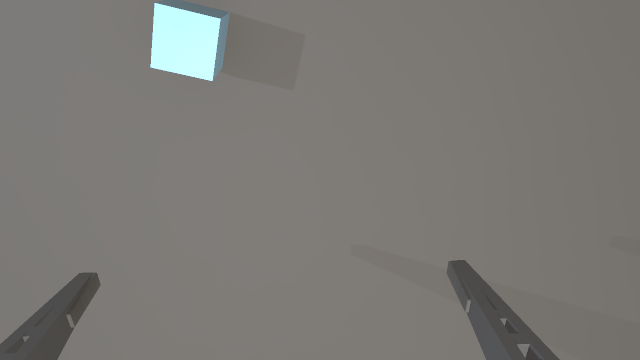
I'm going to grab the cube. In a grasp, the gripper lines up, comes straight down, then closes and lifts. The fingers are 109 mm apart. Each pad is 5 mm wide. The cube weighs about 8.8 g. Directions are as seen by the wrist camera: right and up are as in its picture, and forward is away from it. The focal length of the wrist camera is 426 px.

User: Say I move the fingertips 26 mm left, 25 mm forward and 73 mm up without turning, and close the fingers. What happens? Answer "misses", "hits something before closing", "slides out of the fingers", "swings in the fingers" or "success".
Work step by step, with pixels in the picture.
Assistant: Open fingertips: [62, 64] and [357, 59]
Their height above the table: 11 mm
Way in: clear.
The fingers overlap it by 11 mm from their tips.
Width at the pads: 21 mm
Once gripped, the pads press on it head-on.
Weight: about 8.8 g
Center of mass: [191, 38], 9 mm horizontally from the middle of where it's gripped
The pads can hold that.
Answer: success

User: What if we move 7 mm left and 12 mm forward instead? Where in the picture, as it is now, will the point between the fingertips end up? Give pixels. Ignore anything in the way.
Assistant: [260, 265]

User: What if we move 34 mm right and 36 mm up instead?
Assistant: [383, 158]

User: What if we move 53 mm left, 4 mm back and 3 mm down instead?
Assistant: [101, 286]
